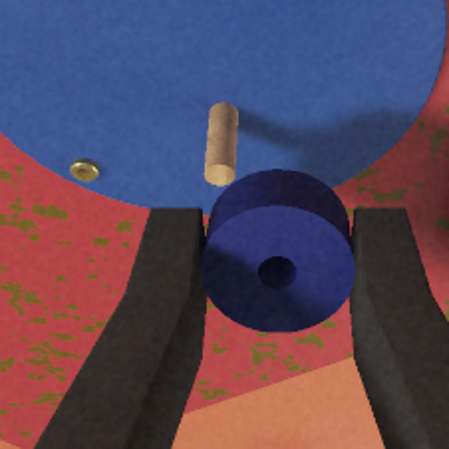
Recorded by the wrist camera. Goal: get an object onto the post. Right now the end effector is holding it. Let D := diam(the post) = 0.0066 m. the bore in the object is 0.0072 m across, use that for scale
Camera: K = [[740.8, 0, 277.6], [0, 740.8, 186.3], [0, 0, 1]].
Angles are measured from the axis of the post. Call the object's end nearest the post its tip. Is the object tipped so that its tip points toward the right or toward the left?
Its tip points toward the right.
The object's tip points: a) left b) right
b
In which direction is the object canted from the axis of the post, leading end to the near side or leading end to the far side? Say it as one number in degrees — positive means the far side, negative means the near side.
19.2
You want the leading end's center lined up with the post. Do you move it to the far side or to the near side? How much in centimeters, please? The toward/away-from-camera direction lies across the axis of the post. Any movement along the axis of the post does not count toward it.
0.1 cm to the far side
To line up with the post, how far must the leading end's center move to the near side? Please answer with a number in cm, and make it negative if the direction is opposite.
-0.1
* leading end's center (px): (278, 231)
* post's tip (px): (219, 175)
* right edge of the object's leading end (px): (349, 235)
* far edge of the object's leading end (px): (274, 288)
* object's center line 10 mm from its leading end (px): (278, 260)
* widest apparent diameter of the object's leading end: 142 px
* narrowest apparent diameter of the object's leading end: 119 px
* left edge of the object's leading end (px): (208, 227)
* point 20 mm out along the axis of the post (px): (214, 250)
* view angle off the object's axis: 32.2°
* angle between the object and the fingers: 15.9°
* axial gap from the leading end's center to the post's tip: 1.5 cm
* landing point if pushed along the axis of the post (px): (278, 174)
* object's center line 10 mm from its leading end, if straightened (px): (279, 272)
